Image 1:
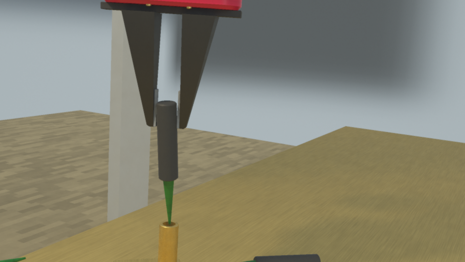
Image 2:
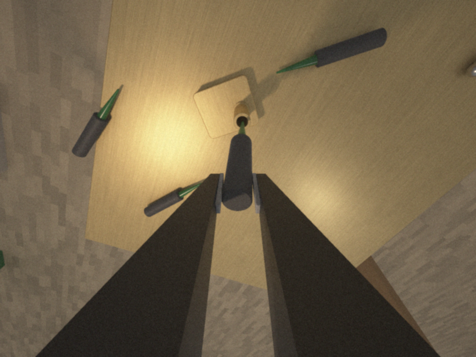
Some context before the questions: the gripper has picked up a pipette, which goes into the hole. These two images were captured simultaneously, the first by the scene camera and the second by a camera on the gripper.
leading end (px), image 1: (169, 223)
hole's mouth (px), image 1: (169, 223)
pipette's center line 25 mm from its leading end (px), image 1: (169, 199)
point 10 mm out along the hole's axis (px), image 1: (169, 213)
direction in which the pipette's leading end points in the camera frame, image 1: [-0.01, 0.96, 0.29]
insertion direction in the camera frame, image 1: [-0.06, 0.98, 0.18]
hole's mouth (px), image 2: (242, 121)
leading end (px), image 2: (242, 122)
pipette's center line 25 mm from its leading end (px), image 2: (241, 132)
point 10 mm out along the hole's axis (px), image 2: (242, 124)
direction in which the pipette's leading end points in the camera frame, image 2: [0.05, -0.60, 0.80]
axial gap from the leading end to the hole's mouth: 0.3 mm
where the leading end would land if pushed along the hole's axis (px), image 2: (242, 122)
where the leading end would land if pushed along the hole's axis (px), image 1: (169, 224)
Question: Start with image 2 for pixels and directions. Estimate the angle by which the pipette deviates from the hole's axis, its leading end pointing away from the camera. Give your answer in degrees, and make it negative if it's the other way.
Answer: -6
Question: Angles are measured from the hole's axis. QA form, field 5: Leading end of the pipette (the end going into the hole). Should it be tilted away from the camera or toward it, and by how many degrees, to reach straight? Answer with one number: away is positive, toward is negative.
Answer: 6°
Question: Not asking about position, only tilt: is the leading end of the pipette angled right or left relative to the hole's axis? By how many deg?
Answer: 3° right
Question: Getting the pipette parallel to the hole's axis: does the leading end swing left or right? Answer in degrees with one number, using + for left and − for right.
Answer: 3
